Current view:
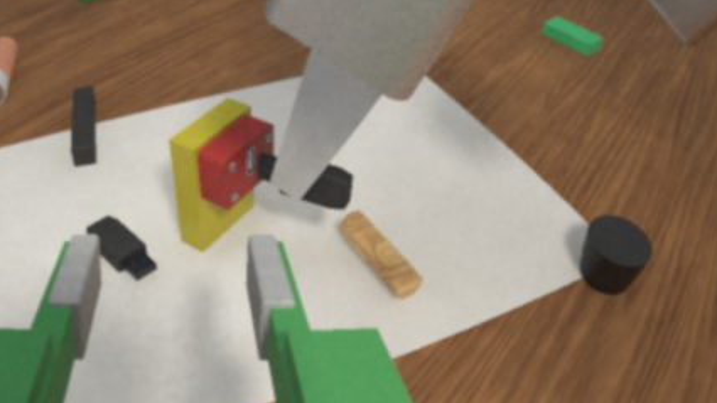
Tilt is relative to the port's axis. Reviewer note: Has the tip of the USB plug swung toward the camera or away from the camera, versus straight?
The tip has swung 6° toward the camera.
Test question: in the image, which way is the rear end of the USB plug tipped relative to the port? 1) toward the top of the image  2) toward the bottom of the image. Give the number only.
1
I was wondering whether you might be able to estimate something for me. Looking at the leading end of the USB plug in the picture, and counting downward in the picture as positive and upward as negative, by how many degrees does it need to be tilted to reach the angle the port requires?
-6°
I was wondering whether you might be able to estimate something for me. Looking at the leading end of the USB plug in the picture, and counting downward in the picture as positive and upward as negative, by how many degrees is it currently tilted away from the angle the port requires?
+6°
